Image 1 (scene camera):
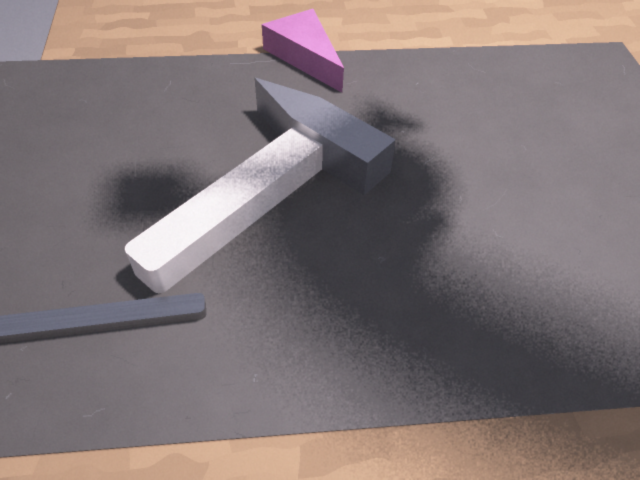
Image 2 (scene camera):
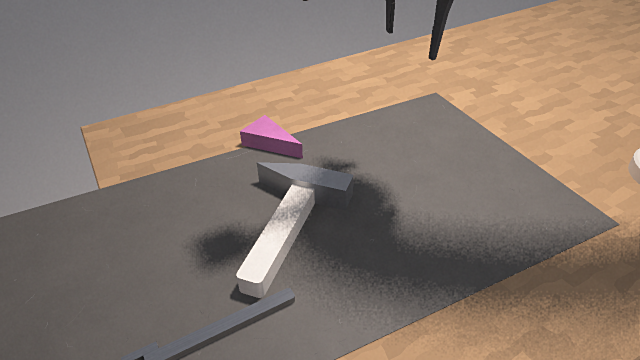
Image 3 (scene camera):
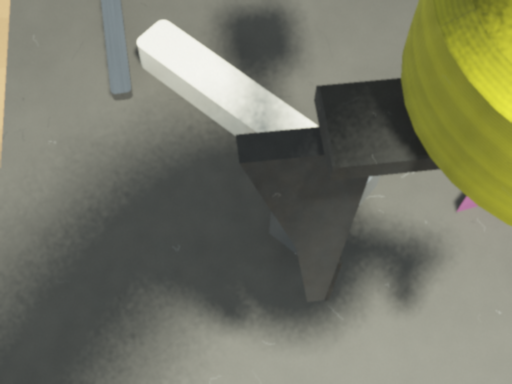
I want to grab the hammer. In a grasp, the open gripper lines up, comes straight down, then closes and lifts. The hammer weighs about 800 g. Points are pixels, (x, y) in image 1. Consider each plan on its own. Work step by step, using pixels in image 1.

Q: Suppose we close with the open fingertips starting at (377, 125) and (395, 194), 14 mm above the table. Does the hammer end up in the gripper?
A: Way in: clear.
The fingers overlap it by 18 mm from their tips.
They meet a corner or a slope.
That's too steep for friction to hold.
Answer: No.

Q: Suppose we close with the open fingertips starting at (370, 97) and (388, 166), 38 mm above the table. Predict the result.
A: Way in: clear.
Between the pads: nothing. They close 7 mm short of it.
Answer: The fingers miss it, and close on air.
